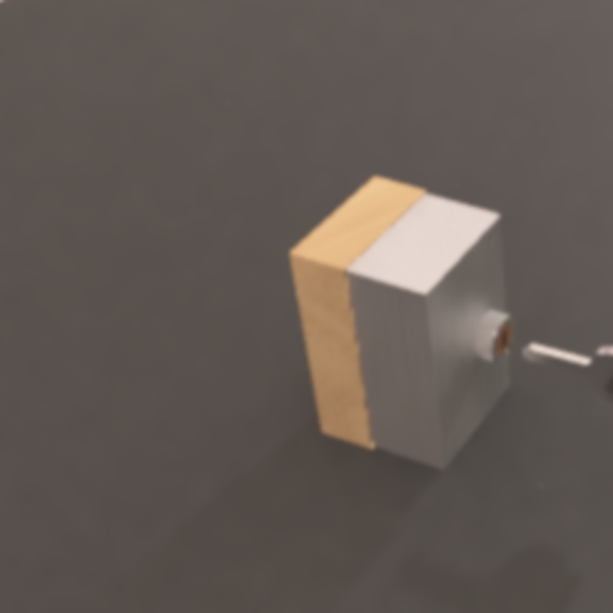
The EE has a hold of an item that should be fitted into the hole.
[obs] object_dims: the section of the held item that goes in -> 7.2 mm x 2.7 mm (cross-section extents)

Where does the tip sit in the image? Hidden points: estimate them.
[524, 351]
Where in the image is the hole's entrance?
[503, 338]
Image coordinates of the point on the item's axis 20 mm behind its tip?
[571, 364]
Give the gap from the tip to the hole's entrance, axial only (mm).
9
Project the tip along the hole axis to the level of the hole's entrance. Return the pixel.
[504, 345]
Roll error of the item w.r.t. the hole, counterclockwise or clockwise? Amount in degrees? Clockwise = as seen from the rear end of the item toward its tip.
Can't tell exactly from this view: somewhere between 37° clockwise and 25° counterclockwise. I'd look again from closer, or from another side.
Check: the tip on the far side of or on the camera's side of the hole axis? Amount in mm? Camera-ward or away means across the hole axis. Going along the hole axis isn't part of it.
Hard to tell from this view: somewhere between 5 mm to the camera's side and 6 mm to the far side. A closer look or another angle would help.
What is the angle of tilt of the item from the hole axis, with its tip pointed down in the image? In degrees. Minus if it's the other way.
2
